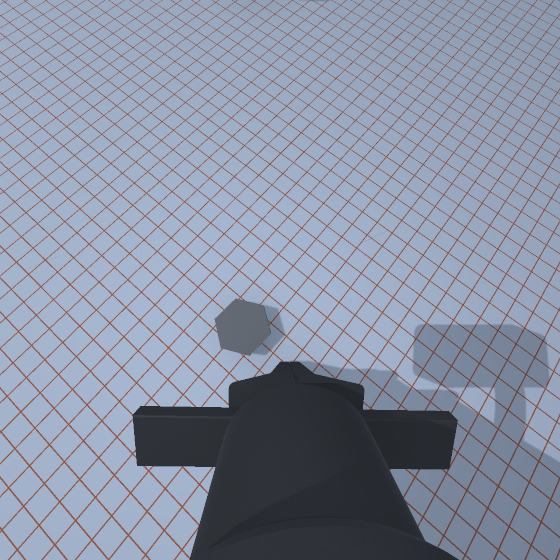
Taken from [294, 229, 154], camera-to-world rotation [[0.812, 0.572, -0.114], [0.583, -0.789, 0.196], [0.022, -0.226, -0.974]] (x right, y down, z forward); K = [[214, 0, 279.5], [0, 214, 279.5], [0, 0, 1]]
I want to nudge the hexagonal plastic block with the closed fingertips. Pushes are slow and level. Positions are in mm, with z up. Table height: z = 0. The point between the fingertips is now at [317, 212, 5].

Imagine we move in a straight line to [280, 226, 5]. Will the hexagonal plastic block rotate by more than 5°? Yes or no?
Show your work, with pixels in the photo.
The push goes from [289, 372] to [256, 321].
In the photo, it goes mostly up.
The center of mass is at [243, 326].
The push's line passes right of the center of mass.
Pushing up, right of the center of mass, turns it counterclockwise.
Answer: Yes

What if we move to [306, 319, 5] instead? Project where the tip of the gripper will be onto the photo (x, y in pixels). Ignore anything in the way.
[358, 239]

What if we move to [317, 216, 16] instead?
[293, 371]

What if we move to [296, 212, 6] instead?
[262, 352]
